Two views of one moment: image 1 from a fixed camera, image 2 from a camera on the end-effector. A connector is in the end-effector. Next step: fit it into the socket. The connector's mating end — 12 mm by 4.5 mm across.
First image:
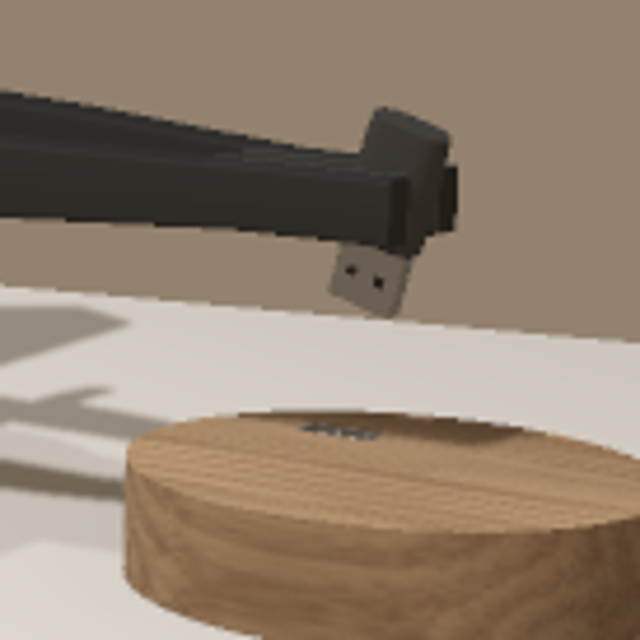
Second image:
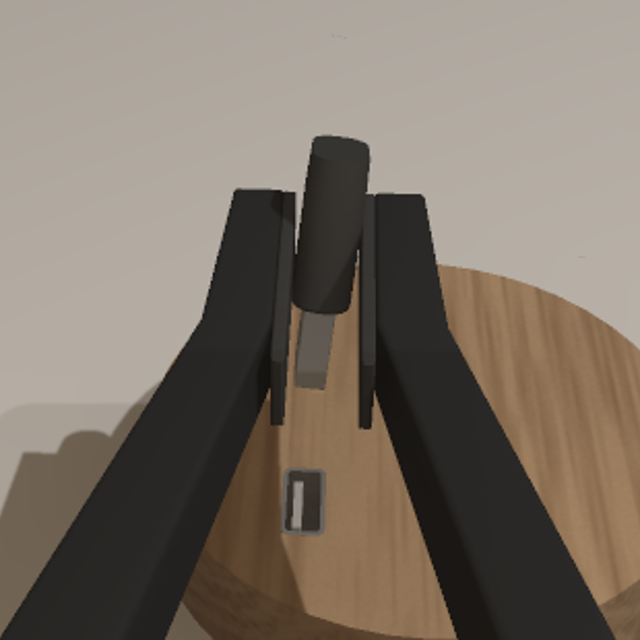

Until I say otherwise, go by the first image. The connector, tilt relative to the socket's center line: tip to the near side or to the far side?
Far side

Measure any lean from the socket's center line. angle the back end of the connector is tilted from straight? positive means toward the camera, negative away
+13°

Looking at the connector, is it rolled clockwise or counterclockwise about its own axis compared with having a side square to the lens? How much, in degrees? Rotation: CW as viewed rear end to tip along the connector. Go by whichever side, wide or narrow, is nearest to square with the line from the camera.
Unclear from this view: somewhere between 40 degrees clockwise and 8 degrees clockwise. A closer look or another angle would help.

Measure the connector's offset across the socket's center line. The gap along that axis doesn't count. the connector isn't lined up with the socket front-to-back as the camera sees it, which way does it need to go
back, away from the camera

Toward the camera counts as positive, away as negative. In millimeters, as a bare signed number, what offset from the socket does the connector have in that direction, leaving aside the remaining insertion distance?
1.9

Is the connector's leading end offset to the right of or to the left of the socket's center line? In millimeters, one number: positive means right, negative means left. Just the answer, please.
+3.4

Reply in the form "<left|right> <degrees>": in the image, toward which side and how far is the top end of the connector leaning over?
right 13

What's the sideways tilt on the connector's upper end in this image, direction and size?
Right, 13°
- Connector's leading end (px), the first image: (362, 303)
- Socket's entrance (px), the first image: (340, 432)
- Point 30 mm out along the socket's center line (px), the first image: (343, 260)
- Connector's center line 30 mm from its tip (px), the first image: (406, 146)
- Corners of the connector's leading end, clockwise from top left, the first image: (326, 292), (338, 286), (399, 314), (387, 320)
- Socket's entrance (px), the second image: (303, 500)
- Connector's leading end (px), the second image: (309, 372)
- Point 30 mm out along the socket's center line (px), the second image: (307, 352)
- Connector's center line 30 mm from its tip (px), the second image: (337, 177)
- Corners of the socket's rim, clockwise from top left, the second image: (288, 470), (321, 472), (319, 532), (284, 530)
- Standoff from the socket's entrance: 22.9 mm
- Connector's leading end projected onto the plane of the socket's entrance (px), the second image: (306, 482)
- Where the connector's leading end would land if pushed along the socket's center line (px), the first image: (359, 435)

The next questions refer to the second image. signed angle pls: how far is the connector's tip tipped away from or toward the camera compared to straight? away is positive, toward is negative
-17°

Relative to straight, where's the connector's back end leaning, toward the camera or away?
It's leaning away from the camera.
